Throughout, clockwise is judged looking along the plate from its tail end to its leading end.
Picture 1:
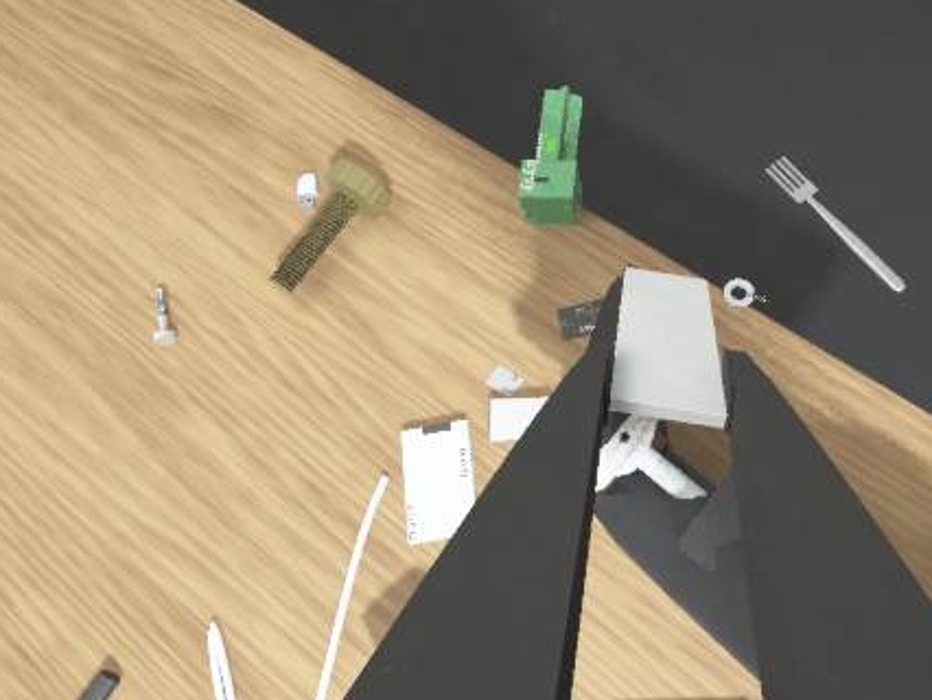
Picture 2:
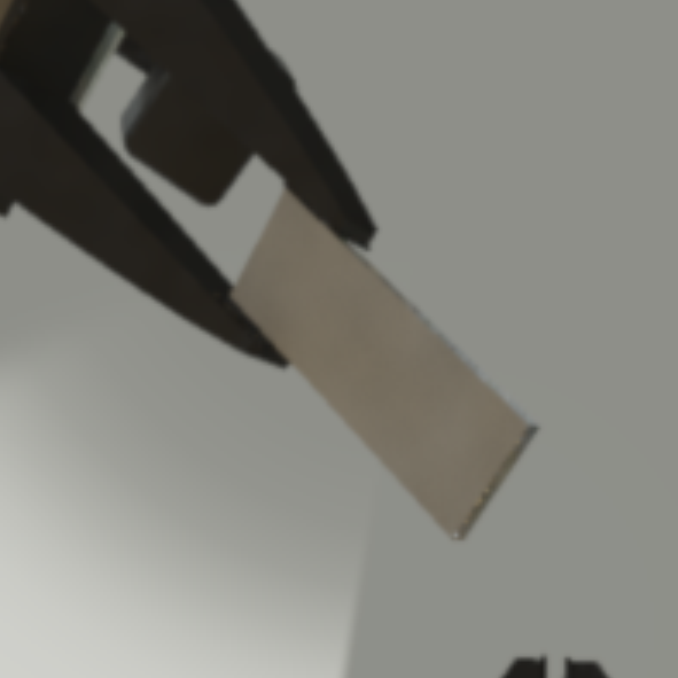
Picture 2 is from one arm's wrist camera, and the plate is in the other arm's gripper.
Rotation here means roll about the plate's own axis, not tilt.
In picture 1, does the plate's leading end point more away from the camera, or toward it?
away
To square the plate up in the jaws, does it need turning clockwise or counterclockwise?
counterclockwise
